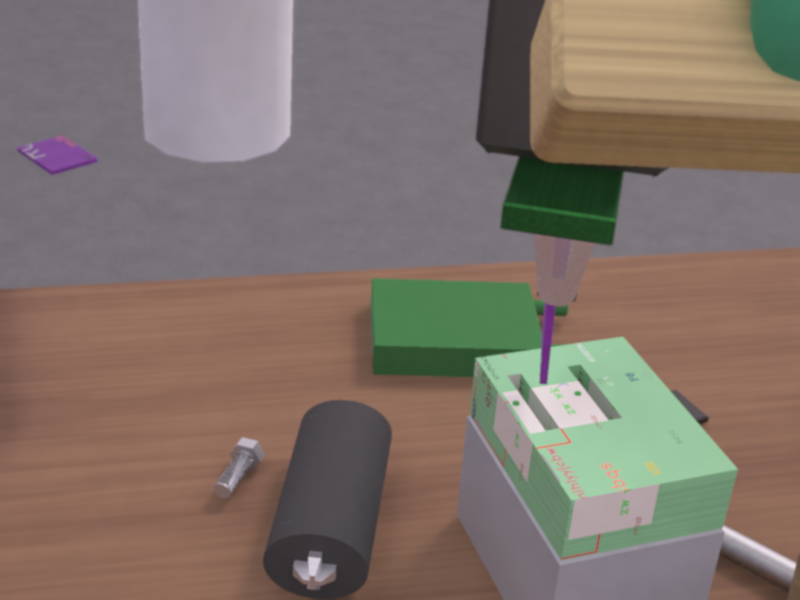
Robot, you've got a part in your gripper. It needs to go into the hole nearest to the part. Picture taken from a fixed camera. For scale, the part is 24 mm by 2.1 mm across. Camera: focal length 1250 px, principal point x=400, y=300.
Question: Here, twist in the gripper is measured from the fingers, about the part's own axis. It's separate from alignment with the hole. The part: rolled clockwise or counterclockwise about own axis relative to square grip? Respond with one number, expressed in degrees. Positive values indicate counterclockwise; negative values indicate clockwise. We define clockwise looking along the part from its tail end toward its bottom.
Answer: 5
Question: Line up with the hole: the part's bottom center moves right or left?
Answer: Left
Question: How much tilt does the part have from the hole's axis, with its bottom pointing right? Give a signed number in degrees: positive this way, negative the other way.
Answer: 2
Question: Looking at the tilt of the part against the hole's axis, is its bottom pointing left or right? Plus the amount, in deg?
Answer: 2° right
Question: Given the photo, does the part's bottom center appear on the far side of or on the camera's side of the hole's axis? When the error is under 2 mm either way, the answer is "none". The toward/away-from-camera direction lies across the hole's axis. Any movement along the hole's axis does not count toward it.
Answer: none
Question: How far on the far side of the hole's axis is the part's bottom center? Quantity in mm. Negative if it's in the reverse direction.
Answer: 2
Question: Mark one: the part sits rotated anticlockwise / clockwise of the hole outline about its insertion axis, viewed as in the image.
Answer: clockwise
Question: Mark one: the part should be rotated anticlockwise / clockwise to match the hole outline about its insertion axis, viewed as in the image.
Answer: anticlockwise
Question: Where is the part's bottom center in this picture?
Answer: x=544, y=358
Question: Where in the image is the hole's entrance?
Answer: x=532, y=401
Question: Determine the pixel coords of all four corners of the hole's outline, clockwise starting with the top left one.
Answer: x=506, y=375, x=520, y=373, x=560, y=428, x=545, y=430
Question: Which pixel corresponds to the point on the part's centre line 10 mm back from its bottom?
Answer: x=547, y=327
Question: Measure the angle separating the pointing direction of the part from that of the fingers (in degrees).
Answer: 2
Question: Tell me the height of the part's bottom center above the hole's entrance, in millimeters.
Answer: 13
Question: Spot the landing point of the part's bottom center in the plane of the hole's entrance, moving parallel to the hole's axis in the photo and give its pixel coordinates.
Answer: x=538, y=398
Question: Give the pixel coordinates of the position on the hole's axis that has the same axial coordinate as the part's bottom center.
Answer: x=538, y=361
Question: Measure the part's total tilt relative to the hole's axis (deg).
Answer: 2
